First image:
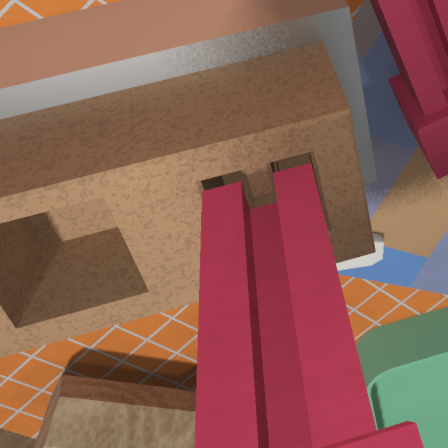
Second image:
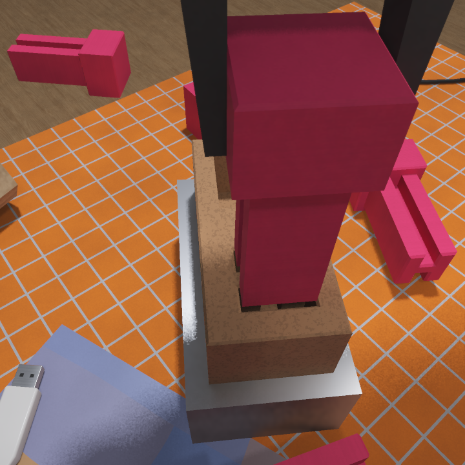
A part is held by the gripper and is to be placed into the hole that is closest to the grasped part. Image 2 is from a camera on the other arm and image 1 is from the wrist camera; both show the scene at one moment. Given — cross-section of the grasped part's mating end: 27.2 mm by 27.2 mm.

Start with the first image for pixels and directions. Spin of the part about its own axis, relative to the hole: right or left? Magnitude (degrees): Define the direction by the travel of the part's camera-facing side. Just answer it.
0°

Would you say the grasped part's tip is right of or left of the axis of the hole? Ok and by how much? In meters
0.000 m

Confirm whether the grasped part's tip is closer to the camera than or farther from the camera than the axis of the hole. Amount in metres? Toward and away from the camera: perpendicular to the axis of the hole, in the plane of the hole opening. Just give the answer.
0.000 m
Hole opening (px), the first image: (267, 209)
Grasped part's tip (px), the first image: (268, 212)
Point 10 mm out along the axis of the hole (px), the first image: (271, 240)
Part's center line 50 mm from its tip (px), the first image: (294, 430)
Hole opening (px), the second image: (273, 275)
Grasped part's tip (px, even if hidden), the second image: (273, 274)
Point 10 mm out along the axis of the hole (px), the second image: (275, 260)
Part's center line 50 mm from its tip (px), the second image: (288, 179)
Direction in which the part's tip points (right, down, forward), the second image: [-0.02, 0.62, 0.79]
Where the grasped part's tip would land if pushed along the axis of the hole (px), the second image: (273, 275)
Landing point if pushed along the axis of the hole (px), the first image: (267, 209)

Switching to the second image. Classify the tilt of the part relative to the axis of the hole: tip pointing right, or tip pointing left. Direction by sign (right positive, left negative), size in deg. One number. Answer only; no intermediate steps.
0

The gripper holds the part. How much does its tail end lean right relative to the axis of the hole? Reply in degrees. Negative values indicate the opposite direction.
0

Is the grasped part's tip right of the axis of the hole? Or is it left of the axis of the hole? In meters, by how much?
0.000 m
